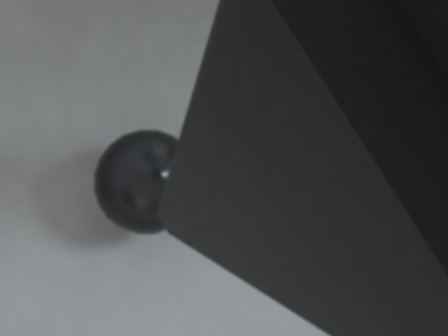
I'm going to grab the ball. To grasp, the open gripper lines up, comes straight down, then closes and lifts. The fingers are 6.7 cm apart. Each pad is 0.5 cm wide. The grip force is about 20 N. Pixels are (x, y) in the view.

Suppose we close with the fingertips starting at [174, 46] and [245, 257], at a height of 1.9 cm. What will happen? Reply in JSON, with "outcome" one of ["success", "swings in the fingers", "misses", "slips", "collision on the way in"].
{"outcome": "misses"}
